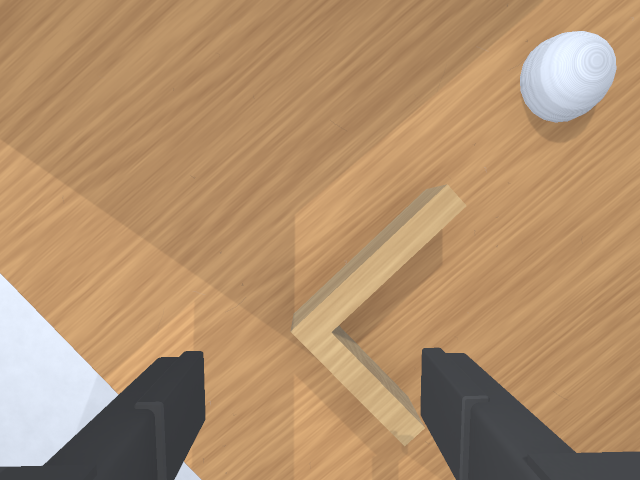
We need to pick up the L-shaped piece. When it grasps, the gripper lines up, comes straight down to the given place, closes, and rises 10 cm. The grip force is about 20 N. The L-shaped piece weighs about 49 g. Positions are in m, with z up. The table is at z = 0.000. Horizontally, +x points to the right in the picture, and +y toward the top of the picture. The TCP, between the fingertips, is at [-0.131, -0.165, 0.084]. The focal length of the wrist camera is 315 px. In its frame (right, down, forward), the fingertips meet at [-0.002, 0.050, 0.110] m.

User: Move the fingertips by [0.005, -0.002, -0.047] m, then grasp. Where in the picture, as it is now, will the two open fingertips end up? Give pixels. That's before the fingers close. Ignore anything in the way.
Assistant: [247, 338] and [397, 336]

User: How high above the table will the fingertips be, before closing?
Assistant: 0.037 m

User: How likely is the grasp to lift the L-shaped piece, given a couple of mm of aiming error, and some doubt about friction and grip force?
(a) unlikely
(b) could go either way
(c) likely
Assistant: a

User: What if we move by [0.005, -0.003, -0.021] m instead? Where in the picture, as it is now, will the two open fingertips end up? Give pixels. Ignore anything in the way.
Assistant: [235, 365] and [415, 362]

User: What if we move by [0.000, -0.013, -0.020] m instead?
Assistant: [221, 390] and [403, 387]
